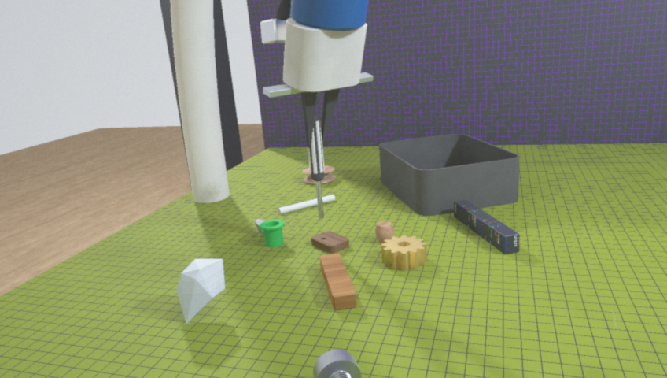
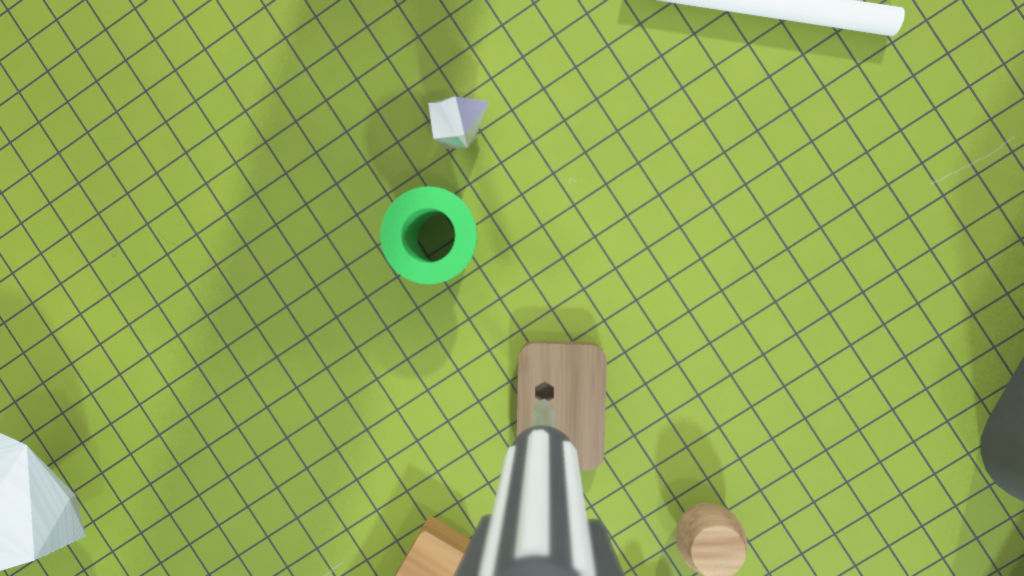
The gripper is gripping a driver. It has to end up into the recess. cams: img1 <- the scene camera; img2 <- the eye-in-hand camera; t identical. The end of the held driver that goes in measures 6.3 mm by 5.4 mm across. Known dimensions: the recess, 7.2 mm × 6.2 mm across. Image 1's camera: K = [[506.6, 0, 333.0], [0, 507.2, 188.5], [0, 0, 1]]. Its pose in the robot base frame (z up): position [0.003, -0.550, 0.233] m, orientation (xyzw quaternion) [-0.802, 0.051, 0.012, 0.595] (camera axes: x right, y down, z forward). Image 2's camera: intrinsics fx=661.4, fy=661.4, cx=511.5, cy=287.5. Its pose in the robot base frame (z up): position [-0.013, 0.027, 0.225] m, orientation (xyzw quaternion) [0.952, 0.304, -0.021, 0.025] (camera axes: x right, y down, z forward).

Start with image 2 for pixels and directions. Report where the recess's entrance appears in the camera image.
(544, 392)

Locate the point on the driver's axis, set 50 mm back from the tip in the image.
(542, 460)

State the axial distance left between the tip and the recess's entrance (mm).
25 mm

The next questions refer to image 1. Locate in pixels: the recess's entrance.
(323, 238)

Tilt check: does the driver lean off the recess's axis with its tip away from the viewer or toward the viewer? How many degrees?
0 degrees

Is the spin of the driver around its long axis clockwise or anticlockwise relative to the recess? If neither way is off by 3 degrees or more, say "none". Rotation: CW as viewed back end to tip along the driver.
none

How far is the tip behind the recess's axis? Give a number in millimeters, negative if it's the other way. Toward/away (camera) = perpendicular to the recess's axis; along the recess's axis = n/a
0

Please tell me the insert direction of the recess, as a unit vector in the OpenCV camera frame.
[0.08, 0.95, 0.29]

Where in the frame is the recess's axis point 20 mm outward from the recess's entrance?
(321, 222)

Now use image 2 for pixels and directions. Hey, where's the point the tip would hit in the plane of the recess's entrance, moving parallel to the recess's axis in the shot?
(544, 392)

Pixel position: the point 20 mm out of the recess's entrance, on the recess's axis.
(544, 405)

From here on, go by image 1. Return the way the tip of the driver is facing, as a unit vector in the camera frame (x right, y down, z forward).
[0.08, 0.95, 0.30]

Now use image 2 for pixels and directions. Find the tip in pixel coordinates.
(543, 409)

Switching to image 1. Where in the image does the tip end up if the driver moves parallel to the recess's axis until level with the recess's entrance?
(323, 238)

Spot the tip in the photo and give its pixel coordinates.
(321, 218)

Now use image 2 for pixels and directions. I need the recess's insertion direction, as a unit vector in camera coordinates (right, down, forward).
[0.05, -0.03, 1.00]

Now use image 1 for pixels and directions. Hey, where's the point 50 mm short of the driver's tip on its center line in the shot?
(317, 176)

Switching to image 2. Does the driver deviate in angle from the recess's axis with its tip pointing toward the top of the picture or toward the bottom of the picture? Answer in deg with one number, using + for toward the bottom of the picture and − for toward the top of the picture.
0

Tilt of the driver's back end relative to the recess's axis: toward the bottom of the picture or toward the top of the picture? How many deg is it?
0 degrees
